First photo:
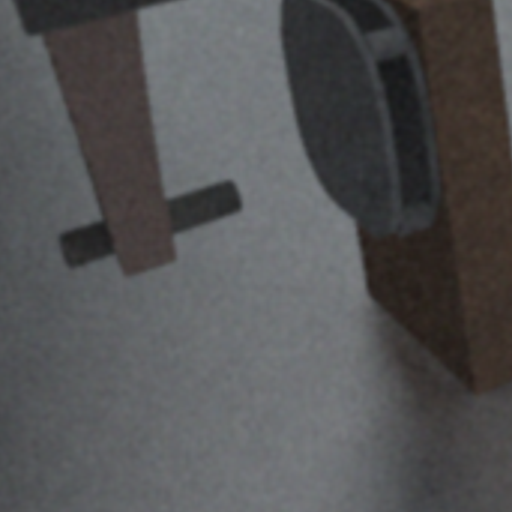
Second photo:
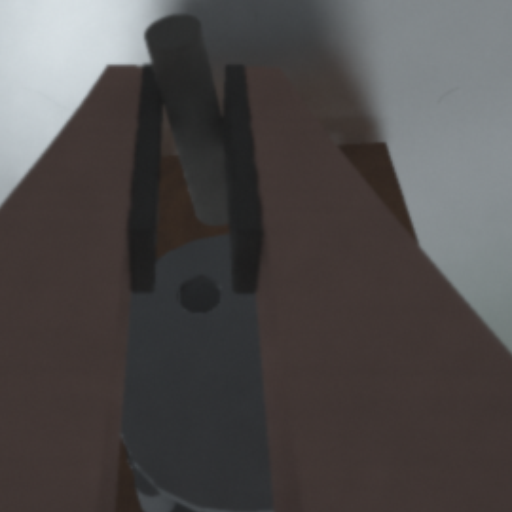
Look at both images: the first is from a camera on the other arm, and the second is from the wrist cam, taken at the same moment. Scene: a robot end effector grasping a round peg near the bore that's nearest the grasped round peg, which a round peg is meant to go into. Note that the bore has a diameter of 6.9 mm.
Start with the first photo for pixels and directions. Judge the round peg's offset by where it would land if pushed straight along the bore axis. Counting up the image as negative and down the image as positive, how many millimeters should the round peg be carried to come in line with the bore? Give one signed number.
+5 mm

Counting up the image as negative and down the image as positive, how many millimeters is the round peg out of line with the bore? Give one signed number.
-5 mm

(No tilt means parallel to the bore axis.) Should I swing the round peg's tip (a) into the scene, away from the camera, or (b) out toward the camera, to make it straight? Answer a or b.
b

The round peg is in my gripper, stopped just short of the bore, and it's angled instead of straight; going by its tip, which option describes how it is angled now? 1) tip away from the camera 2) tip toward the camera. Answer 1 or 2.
1

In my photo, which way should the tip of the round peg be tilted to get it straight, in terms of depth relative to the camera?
Toward the camera

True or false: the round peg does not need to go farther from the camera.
True

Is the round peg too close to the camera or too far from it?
Too far
